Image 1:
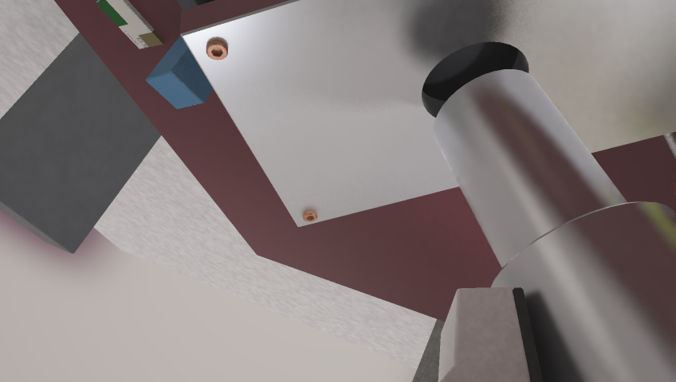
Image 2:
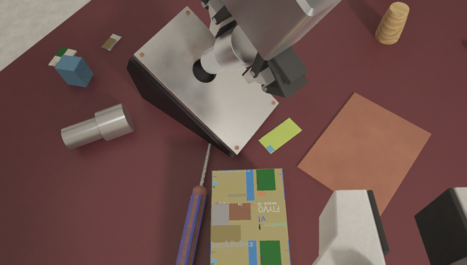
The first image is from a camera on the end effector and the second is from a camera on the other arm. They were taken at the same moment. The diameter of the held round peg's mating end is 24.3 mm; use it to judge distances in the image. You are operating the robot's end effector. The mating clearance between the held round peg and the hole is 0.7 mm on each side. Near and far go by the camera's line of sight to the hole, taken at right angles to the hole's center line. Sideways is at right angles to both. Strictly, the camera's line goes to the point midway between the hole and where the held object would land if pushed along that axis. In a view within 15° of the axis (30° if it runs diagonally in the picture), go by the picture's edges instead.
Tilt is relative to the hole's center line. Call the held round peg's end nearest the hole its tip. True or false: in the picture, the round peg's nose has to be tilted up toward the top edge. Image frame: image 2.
False
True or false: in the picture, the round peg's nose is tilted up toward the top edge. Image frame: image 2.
True
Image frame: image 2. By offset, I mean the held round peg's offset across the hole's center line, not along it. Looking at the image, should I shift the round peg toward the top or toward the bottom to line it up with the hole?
Shift it toward the bottom of the image.
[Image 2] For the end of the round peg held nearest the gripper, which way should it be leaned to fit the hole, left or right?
left
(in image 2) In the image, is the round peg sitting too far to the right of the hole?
Yes
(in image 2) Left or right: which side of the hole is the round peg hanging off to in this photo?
right
